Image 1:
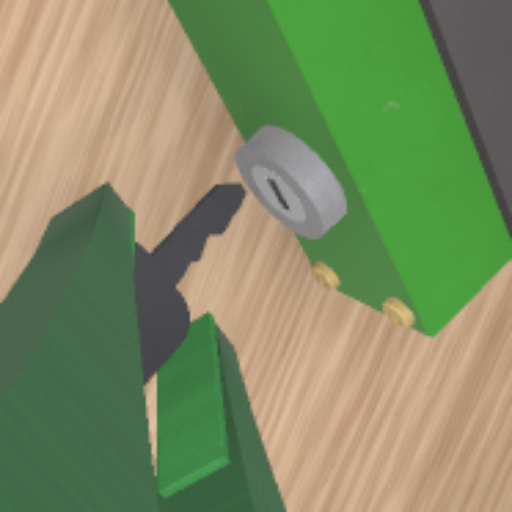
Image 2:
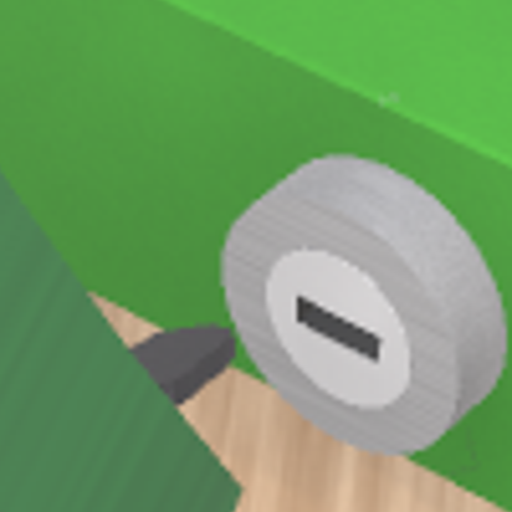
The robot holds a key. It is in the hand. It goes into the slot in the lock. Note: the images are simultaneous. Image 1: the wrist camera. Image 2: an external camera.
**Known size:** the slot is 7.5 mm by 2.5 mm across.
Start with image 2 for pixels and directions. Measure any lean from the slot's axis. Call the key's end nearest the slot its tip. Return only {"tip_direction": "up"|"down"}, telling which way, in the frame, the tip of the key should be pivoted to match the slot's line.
{"tip_direction": "up"}
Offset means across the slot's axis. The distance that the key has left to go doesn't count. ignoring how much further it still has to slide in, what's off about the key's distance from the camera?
it's too far
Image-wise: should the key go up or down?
Down
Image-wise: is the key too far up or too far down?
Too far up
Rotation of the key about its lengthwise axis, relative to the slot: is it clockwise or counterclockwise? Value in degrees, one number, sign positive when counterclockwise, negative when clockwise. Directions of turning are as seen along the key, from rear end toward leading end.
14.2
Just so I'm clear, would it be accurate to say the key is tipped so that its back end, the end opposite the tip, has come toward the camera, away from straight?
Yes
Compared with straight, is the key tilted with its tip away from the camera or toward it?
It's tilted with its tip away from the camera.
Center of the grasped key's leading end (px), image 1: [240, 187]
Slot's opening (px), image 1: [278, 194]
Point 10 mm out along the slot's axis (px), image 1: [238, 231]
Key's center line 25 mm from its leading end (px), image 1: [147, 287]
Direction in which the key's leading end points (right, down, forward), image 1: [0.64, -0.69, 0.34]
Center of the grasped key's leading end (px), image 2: [223, 339]
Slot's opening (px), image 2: [338, 329]
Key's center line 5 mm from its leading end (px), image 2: [178, 365]
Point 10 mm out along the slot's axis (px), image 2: [252, 401]
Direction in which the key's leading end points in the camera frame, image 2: [0.56, -0.48, 0.67]
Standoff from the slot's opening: 5 mm
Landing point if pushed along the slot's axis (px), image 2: [270, 301]
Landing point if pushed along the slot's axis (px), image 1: [262, 167]
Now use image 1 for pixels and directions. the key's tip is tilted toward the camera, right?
no
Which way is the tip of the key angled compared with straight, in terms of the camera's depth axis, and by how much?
Away from the camera, 8.3°
